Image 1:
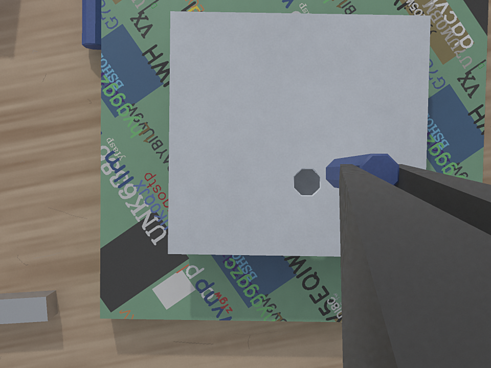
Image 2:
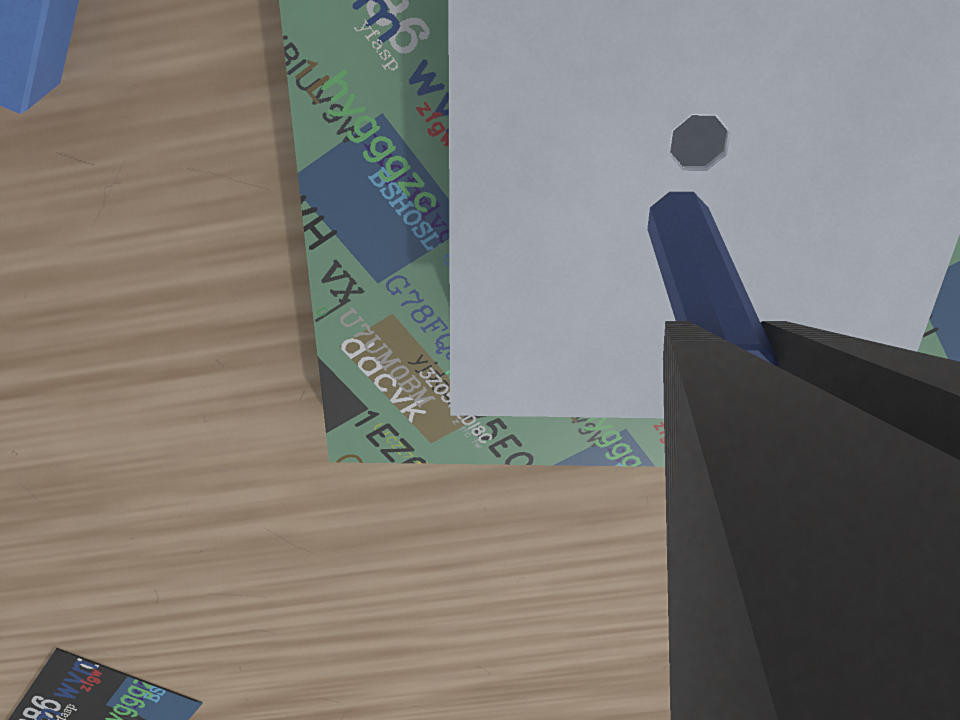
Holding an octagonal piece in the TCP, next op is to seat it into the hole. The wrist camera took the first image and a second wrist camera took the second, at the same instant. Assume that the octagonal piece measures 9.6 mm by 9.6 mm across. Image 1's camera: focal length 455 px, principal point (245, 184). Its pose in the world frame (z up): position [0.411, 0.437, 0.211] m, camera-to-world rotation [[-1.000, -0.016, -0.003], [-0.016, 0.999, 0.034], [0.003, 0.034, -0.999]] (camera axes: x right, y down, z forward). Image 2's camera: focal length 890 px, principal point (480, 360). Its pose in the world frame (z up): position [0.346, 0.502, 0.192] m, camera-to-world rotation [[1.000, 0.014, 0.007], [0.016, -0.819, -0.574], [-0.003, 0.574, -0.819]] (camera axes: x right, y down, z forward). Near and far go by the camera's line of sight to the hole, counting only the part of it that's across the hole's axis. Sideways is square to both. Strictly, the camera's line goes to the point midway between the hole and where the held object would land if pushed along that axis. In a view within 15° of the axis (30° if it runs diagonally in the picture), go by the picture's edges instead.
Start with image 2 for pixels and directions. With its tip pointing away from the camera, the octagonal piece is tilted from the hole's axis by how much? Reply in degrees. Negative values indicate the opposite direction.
0
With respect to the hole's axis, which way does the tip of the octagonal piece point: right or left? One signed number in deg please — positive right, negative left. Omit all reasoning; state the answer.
1
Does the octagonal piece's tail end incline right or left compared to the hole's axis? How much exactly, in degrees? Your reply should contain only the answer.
Left, 1°
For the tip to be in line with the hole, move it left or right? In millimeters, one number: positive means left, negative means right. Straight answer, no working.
-8.6
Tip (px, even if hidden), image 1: (339, 173)
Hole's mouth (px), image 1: (307, 182)
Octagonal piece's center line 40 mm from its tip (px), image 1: (374, 173)
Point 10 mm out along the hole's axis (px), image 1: (311, 183)
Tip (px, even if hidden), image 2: (677, 216)
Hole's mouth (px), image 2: (699, 143)
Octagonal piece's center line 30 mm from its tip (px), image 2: (714, 315)
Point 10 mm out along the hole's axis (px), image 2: (710, 164)
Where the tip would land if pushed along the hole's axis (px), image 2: (655, 162)
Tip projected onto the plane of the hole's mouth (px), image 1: (327, 172)
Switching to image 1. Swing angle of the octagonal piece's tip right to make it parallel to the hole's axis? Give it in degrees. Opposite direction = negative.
0
